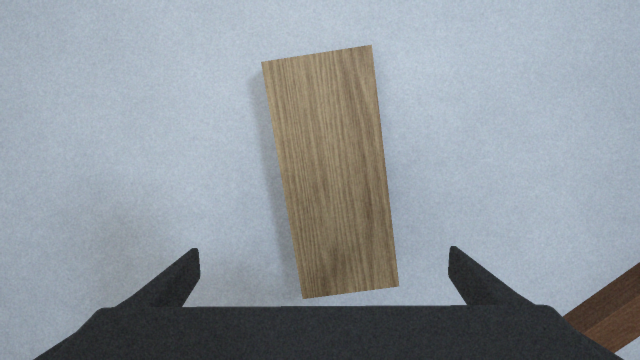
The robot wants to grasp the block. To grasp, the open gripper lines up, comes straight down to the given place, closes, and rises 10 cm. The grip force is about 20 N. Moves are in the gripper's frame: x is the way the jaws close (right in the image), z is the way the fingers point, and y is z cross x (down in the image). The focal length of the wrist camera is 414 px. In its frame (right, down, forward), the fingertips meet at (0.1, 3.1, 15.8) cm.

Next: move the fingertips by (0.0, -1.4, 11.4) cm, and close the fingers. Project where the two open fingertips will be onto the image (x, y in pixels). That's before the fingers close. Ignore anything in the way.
(249, 165) and (397, 163)

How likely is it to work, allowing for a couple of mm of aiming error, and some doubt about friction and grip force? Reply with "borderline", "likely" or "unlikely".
likely

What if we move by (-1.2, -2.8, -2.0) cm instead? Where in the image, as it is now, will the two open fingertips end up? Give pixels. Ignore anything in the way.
(138, 209) and (435, 207)

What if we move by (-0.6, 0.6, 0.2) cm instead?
(185, 275) and (429, 274)

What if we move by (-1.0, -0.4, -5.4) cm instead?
(99, 341) and (474, 339)

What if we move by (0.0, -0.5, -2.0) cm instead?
(181, 272) and (467, 271)

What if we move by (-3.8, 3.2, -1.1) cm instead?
(97, 354) and (349, 352)

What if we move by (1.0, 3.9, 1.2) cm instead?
(237, 333) and (457, 332)

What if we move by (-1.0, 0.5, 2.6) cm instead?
(195, 248) and (407, 246)
